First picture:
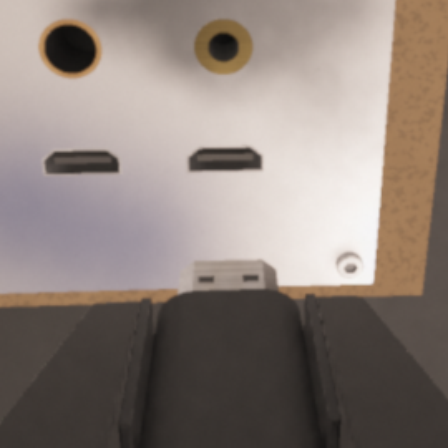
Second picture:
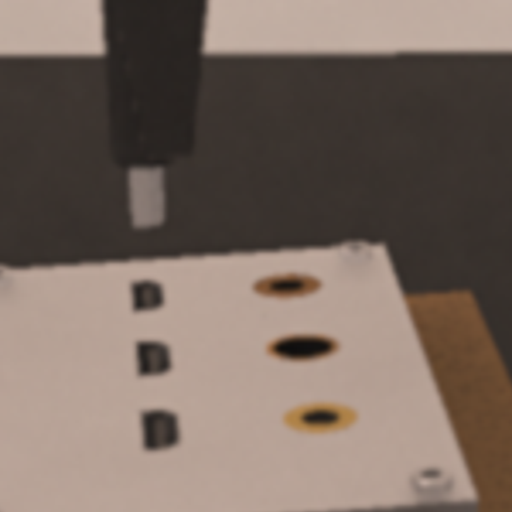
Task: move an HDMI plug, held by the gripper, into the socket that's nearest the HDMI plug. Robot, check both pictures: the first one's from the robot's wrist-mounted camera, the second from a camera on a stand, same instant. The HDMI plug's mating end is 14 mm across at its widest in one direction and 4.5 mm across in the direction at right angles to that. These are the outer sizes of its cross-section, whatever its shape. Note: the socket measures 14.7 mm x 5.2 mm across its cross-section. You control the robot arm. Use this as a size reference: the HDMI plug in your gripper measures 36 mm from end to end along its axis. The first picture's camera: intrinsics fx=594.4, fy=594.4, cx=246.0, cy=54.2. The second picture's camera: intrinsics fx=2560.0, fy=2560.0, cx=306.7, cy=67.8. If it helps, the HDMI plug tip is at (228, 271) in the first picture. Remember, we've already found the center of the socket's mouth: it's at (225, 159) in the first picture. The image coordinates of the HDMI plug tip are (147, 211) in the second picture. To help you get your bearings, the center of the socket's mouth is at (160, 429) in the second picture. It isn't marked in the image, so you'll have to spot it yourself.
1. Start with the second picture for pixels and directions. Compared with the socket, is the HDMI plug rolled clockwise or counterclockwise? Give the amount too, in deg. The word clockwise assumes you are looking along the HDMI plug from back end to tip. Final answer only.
0°
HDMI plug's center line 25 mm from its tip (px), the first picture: (230, 428)
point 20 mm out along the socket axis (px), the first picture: (225, 216)
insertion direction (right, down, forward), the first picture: [-0.04, -0.32, 0.95]
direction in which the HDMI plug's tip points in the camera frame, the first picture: [-0.04, -0.32, 0.95]
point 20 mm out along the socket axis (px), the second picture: (153, 301)
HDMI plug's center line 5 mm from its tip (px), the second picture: (145, 177)
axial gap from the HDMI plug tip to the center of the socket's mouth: 33.9 mm
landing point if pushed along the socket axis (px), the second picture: (160, 430)
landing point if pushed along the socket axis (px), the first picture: (226, 159)
